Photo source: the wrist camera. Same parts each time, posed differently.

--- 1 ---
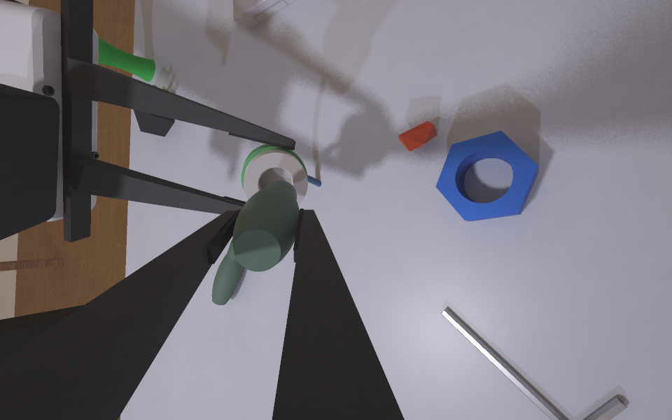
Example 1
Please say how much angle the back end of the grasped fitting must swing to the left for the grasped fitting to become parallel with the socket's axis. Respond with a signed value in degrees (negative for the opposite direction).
-10

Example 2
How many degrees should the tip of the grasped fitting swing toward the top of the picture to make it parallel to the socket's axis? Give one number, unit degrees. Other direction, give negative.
1

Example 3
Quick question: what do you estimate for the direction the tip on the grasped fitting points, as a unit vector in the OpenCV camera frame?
[-0.06, -0.30, 0.95]

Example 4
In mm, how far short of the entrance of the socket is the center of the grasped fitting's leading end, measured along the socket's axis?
Hard to tell from nearly end-on: probably 2 to 18 mm. A look from the side would settle it.

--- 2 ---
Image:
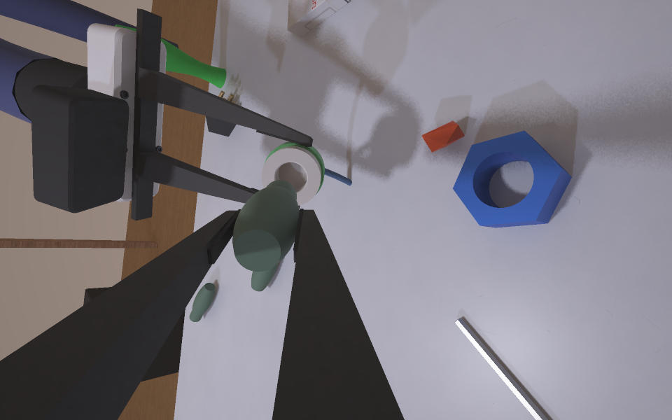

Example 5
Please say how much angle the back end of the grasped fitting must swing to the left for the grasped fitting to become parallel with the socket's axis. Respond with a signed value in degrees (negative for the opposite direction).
3

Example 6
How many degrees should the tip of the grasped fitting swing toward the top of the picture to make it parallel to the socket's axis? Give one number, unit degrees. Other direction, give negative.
0

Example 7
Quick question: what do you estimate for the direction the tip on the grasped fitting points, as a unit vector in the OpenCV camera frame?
[-0.06, -0.30, 0.95]

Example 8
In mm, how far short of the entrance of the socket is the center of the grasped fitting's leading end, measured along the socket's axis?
Hard to tell from nearly end-on: probably 12 to 29 mm. A look from the side would settle it.

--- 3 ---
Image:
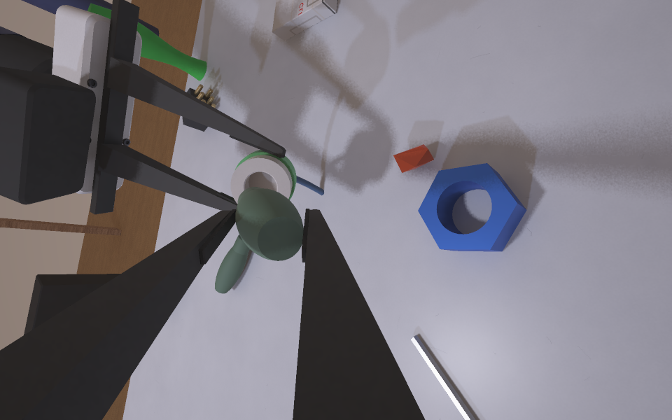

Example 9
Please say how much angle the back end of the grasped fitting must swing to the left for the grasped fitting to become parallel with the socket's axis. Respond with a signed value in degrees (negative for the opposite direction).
18

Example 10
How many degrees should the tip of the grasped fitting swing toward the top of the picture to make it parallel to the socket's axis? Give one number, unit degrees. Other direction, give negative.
5

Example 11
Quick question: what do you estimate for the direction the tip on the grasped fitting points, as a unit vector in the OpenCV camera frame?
[-0.36, -0.19, 0.91]

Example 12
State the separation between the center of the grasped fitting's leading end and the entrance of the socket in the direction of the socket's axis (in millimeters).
21.1 mm
